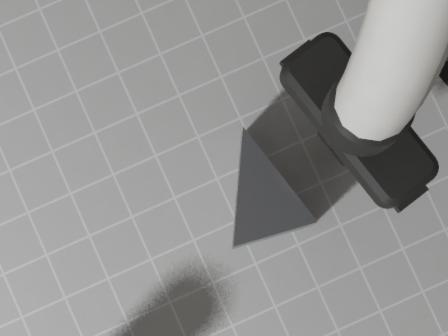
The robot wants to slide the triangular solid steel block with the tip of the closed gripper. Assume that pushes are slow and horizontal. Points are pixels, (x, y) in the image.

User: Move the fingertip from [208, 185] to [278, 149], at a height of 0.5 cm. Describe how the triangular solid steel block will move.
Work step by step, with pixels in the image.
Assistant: In the image, it goes mostly right.
The center of mass is at [263, 200].
The push's line passes above the center of mass.
Pushing right, above the center of mass, turns it clockwise.
Answer: It slides, and turns clockwise by about 45° (seen from above).
